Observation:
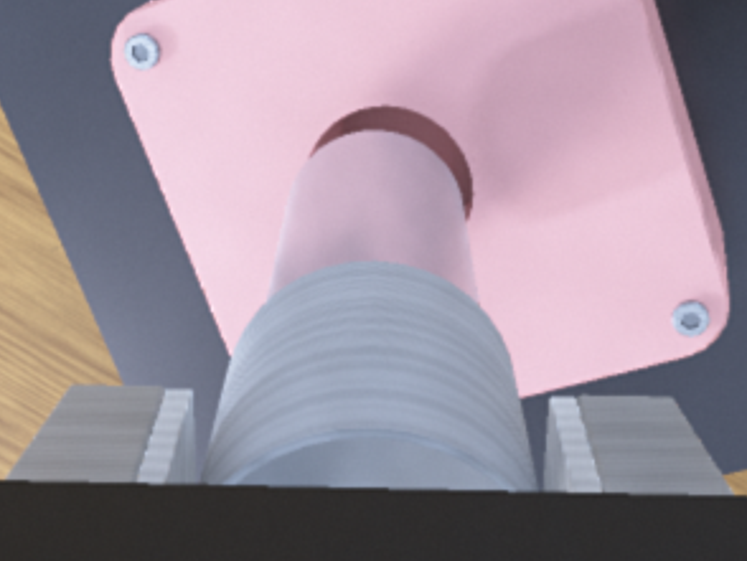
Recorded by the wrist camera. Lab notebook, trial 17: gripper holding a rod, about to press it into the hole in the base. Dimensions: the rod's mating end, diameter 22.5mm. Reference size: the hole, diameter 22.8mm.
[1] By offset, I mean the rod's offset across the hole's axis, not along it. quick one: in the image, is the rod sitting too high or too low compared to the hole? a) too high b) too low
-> b

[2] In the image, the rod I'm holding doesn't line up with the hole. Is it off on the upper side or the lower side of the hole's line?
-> lower

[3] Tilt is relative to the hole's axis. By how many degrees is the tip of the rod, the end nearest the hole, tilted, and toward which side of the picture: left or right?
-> 11° to the left

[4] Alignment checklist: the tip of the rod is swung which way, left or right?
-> left

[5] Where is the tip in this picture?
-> (374, 217)

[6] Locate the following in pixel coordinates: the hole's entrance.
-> (388, 190)

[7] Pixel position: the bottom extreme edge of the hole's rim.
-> (387, 270)

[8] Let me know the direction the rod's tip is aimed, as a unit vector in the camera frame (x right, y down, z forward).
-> [0.01, -0.37, 0.93]

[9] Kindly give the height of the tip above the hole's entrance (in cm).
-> 0.91

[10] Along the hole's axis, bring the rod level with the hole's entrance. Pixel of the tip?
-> (388, 196)
